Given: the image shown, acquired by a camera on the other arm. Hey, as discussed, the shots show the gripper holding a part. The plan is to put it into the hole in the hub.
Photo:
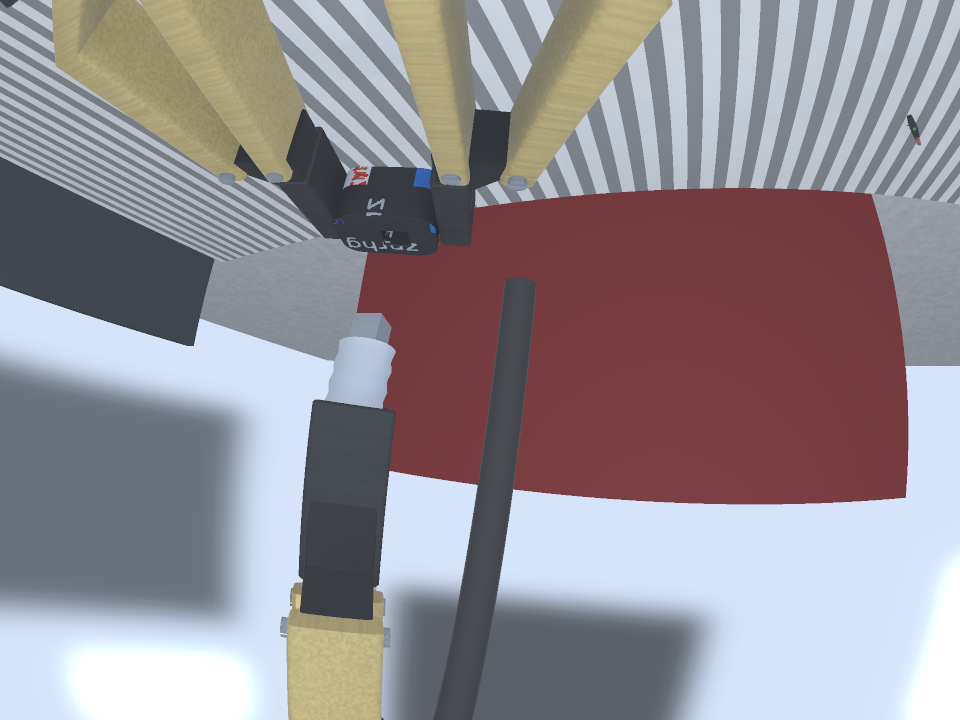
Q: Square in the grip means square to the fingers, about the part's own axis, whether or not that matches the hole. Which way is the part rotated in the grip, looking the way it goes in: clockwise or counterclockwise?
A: counterclockwise
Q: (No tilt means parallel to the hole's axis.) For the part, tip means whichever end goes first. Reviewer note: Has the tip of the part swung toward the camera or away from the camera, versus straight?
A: The tip has swung 8° away from the camera.
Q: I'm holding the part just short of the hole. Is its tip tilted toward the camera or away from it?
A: Away from the camera.
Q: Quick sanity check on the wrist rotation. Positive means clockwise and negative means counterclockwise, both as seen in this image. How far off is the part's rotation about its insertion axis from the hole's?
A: -12°
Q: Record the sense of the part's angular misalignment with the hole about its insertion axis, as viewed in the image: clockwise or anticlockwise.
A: anticlockwise
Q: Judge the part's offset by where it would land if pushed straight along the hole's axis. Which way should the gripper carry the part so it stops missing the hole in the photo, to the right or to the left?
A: It should carry it to the right.
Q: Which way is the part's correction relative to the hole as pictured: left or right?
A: Right
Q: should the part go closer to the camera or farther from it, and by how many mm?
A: farther from the camera, 4.7 mm
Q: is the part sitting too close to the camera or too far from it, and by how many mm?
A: too close to the camera, 4.7 mm
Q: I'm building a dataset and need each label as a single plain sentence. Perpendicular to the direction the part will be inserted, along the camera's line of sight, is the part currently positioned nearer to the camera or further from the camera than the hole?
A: It is positioned nearer to the camera.
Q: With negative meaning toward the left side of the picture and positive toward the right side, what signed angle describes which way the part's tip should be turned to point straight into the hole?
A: -4°
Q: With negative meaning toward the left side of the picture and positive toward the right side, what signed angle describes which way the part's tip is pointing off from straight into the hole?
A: +4°
